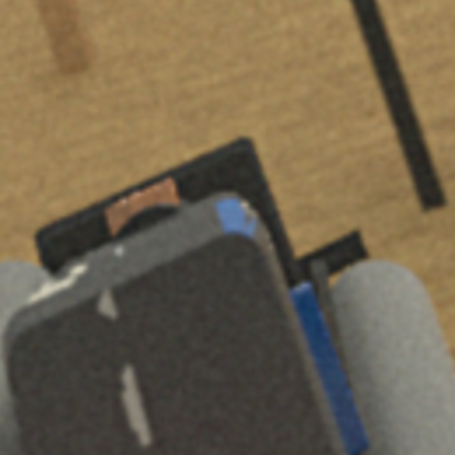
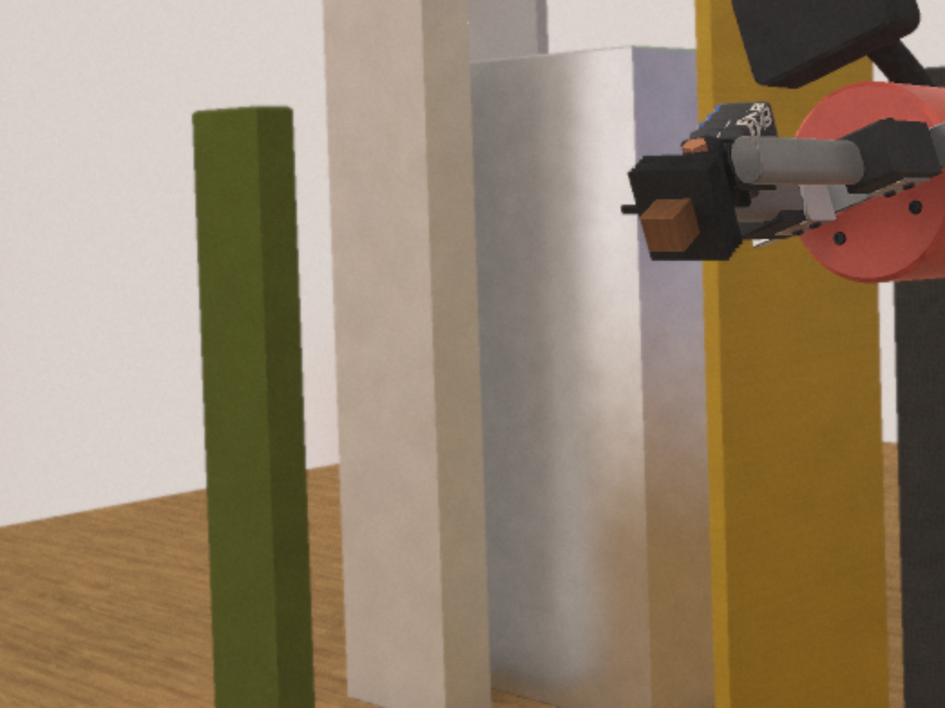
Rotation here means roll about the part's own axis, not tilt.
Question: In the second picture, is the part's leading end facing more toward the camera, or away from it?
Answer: Toward
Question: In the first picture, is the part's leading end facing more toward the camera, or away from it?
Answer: Away
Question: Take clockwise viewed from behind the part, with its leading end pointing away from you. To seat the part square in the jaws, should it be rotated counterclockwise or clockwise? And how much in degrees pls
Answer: Clockwise, 21°
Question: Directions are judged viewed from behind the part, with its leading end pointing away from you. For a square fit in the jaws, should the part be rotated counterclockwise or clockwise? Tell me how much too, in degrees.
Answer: Clockwise, 21°
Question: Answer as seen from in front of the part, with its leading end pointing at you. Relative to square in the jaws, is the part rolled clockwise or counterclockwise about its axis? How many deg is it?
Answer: Clockwise, 21°
